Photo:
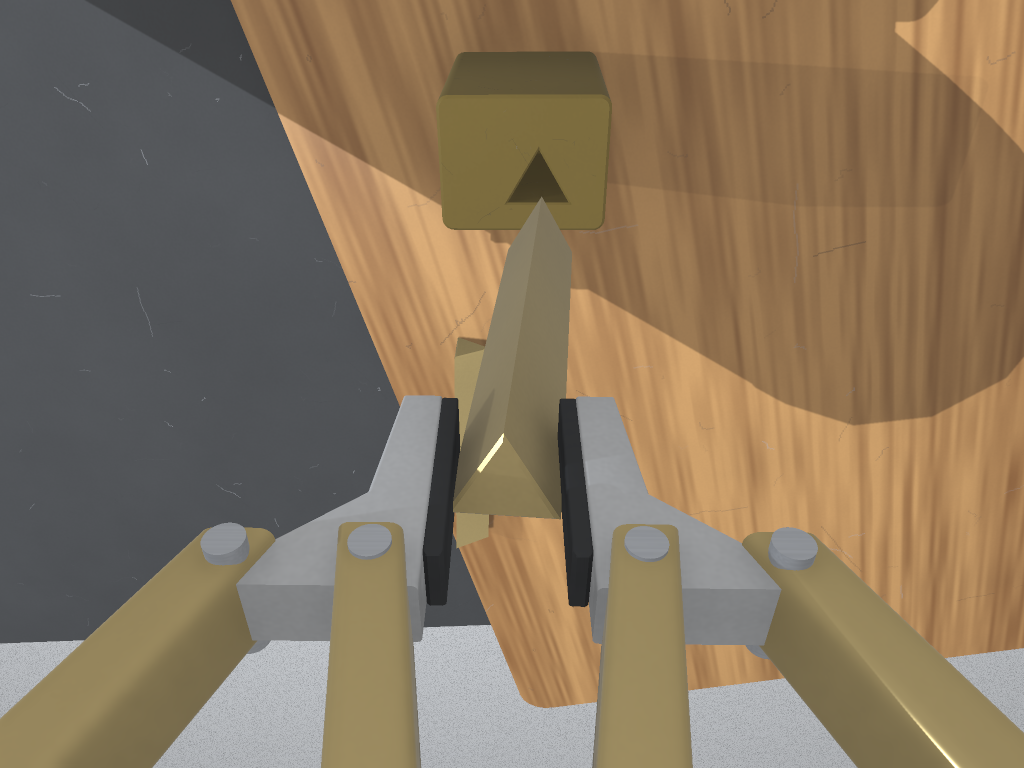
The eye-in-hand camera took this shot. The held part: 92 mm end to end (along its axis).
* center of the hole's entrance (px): (538,186)
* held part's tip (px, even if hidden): (540,232)
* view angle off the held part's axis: 20°
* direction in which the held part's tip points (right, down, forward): [0.09, -0.51, 0.85]
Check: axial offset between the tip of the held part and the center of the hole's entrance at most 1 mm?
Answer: no
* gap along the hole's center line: 21.4 mm
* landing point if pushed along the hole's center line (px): (540,198)
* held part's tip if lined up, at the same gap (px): (538,218)
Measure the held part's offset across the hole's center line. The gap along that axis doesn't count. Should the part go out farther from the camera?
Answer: No
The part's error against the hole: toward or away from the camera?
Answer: Away
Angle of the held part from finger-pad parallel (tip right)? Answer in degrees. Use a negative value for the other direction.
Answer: 5
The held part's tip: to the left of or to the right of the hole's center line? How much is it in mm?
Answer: right, 0.4 mm
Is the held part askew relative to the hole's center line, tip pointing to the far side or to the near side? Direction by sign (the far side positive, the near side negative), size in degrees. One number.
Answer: 3
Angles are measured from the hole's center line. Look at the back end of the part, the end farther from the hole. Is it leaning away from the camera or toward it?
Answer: Toward it
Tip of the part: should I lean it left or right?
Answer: Left.
